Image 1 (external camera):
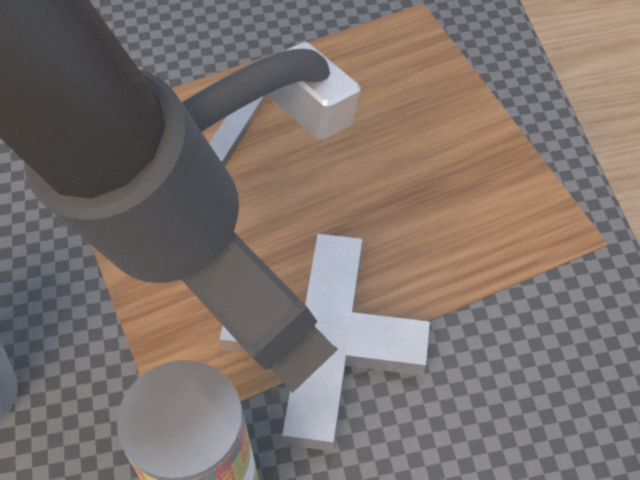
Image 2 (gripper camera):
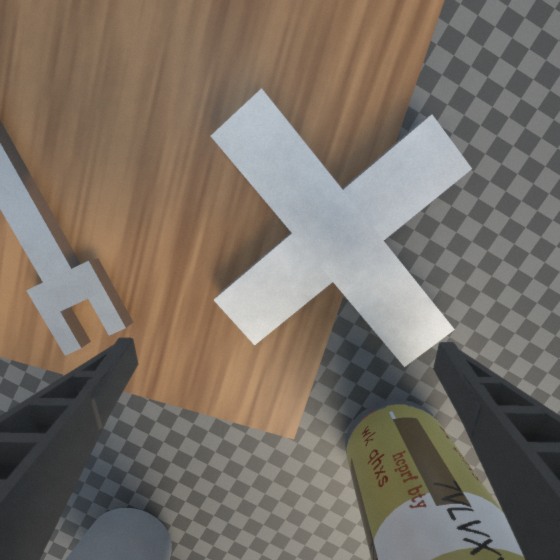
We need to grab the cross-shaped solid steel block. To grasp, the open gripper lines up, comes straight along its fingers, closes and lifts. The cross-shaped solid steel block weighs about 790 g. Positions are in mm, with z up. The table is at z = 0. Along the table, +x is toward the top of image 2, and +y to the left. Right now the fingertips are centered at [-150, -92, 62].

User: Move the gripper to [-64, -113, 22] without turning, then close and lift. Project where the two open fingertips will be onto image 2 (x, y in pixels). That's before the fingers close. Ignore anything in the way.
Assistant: [211, 114] and [465, 116]

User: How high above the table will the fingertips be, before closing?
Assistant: 22 mm

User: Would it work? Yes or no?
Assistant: No

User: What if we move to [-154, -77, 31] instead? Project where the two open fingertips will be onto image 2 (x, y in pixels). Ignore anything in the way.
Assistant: [131, 332] and [369, 335]

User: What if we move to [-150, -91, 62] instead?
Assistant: [132, 351] and [431, 355]
